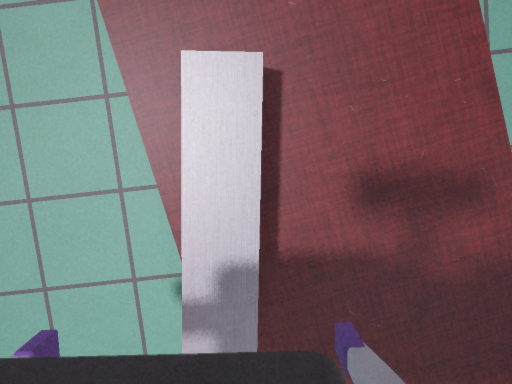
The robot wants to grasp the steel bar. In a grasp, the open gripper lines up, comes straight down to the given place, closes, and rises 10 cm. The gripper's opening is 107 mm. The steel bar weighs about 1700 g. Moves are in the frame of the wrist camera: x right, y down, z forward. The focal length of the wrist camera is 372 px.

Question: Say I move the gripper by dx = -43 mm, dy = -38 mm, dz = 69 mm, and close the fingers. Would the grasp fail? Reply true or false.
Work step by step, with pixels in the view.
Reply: Open fingertips: (48, 227) and (234, 223)
Their height above the table: 14 mm
Way in: a finger hits the steel bar at (244, 220).
Answer: true

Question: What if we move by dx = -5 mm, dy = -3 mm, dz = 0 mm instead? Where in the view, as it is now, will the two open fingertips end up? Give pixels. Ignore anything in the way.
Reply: (45, 336) and (320, 329)

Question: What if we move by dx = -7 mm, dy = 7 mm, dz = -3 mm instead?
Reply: (37, 366) and (318, 358)

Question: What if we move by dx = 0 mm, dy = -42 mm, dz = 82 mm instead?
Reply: (130, 220) and (306, 215)

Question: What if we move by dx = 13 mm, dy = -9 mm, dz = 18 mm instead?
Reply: (109, 305) and (355, 299)

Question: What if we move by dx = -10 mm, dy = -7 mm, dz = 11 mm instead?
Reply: (50, 316) and (306, 310)

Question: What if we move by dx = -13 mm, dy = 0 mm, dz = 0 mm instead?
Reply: (26, 343) and (302, 336)

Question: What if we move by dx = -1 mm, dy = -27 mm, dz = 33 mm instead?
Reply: (93, 258) and (317, 253)

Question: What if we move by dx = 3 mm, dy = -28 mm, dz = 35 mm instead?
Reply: (105, 254) and (326, 249)
